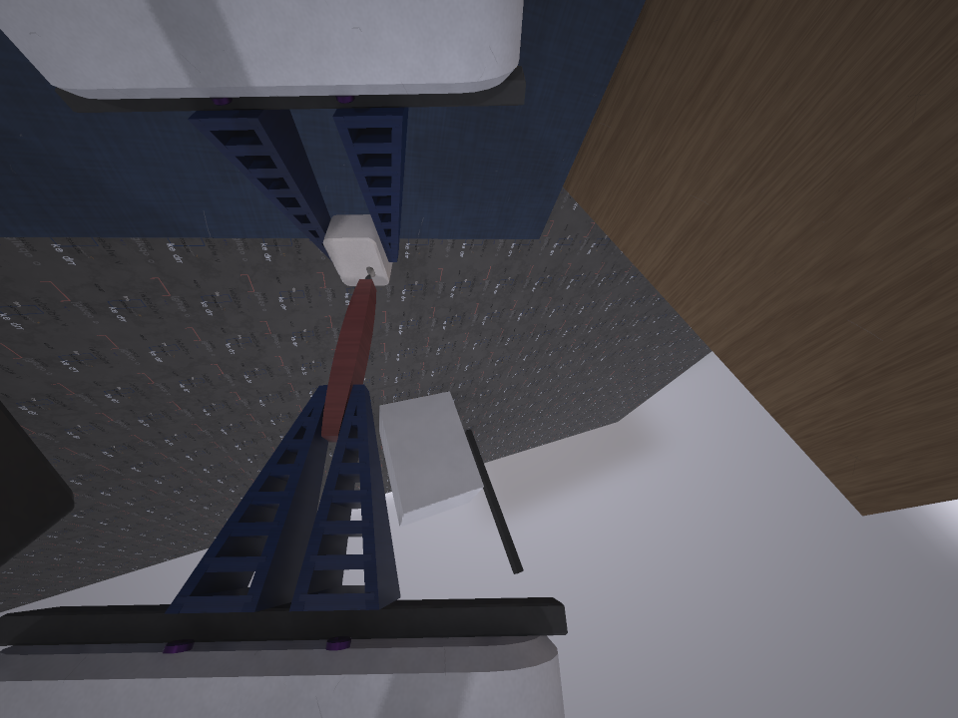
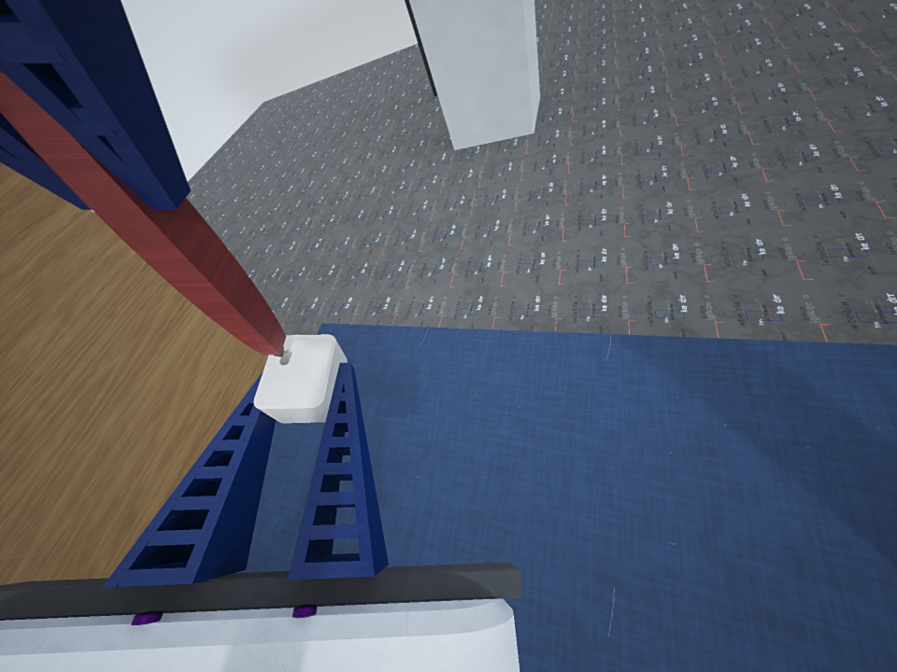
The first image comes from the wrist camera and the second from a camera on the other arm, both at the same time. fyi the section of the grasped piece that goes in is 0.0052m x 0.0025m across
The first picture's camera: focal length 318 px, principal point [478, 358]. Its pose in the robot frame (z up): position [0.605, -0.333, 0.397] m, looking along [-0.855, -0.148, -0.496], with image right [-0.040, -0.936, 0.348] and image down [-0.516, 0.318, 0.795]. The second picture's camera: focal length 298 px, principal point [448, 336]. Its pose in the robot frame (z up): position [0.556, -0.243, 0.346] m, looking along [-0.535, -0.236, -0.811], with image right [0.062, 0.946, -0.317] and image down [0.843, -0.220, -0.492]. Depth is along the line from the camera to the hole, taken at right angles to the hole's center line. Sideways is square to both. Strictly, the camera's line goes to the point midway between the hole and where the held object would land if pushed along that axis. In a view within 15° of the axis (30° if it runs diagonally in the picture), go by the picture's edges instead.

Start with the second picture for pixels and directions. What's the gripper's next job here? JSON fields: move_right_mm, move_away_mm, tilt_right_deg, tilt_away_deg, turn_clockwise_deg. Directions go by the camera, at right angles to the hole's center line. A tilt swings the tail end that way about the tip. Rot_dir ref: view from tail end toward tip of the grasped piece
{"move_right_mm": 0.0, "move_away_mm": 0.0, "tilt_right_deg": 0, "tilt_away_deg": 0, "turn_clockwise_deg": 0}
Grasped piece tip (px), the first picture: [369, 276]
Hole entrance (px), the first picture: [370, 272]
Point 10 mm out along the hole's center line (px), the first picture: [367, 288]
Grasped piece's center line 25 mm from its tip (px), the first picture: [360, 321]
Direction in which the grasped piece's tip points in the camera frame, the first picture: [-0.02, -0.86, 0.52]
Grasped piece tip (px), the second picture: [281, 353]
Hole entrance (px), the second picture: [285, 357]
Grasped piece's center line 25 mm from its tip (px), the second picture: [238, 306]
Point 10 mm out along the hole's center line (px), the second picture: [271, 342]
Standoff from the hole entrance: 2.9 mm
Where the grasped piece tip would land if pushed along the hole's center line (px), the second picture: [285, 357]
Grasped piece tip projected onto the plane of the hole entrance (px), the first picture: [370, 272]
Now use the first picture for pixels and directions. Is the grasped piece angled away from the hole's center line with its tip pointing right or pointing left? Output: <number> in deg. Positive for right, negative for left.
0
